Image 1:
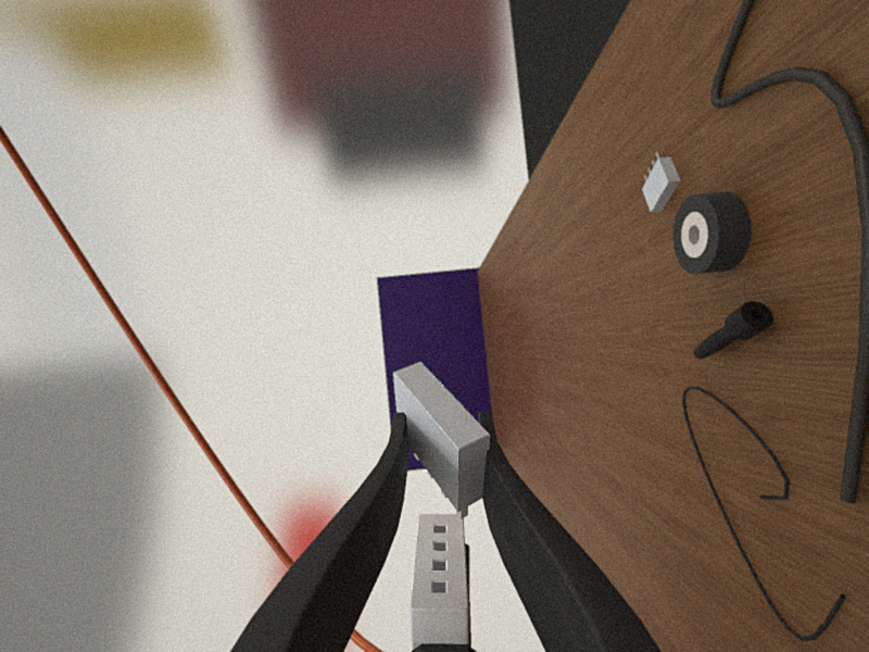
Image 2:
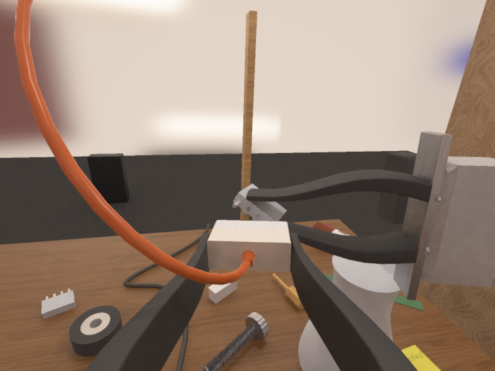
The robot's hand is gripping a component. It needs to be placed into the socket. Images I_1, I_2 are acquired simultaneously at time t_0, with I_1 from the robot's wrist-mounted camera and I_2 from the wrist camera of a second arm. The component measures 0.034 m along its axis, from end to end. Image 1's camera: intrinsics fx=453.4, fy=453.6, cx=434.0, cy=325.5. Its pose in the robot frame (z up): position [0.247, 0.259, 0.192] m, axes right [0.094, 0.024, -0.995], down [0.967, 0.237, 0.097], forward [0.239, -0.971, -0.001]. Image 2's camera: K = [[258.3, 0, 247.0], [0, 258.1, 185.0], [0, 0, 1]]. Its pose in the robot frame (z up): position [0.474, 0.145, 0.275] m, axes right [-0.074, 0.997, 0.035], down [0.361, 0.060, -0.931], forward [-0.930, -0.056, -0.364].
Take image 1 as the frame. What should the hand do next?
Swing the component's back end 20.3 deg to the far side, pivoting on its leading end. Roll it 32.4 deg clockwise, as seen from its back end. Shift the component 3.5 mm to the near side. Then slide it straight in.

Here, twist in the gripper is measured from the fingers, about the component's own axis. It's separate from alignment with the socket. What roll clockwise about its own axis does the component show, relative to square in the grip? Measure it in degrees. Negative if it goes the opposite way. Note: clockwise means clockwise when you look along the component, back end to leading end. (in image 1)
-31.8
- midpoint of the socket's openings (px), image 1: (440, 554)
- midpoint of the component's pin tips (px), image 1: (439, 483)
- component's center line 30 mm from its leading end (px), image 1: (437, 411)
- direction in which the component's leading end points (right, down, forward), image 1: [0.02, 0.83, 0.56]
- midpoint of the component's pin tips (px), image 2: (248, 217)
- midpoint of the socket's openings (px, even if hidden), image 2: (251, 233)
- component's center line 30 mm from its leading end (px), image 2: (264, 202)
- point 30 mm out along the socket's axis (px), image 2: (253, 212)
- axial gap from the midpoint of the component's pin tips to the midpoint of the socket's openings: 22.1 mm
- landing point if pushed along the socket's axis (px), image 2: (245, 233)
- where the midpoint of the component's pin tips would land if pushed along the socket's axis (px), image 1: (440, 546)
